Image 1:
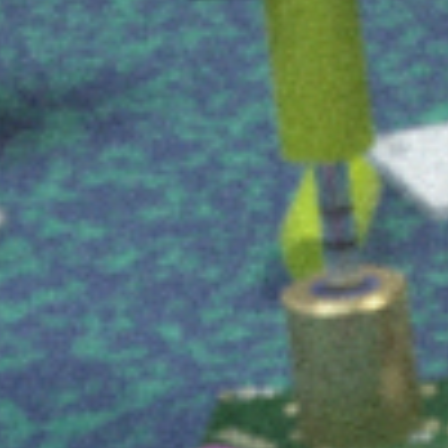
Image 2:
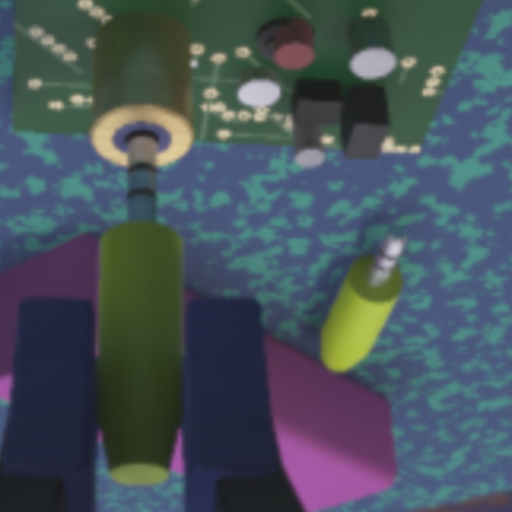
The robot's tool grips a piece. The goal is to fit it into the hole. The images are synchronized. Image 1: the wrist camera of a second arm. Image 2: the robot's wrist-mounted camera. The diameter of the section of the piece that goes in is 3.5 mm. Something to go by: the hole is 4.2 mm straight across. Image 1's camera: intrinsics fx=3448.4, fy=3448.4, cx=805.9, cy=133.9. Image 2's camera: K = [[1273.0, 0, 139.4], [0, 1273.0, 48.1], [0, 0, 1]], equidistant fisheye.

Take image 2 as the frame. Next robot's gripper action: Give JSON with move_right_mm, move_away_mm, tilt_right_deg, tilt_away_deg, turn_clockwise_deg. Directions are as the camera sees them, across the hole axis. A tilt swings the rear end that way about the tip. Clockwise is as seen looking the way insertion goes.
{"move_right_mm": -0.1, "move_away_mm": -0.3, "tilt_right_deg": 0, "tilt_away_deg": 0, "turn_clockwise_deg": 0}
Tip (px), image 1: (345, 285)
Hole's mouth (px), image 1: (344, 286)
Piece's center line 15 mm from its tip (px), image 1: (327, 140)
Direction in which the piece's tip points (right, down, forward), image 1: [0.08, 0.95, 0.29]
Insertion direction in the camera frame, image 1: [0.07, 0.95, 0.29]
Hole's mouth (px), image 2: (142, 139)
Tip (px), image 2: (142, 142)
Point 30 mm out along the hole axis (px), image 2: (141, 368)
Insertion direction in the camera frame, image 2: [0.00, -0.76, 0.65]
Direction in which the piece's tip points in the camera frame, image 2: [0.01, -0.76, 0.65]
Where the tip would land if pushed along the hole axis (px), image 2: (142, 140)
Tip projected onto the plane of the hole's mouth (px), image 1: (345, 287)
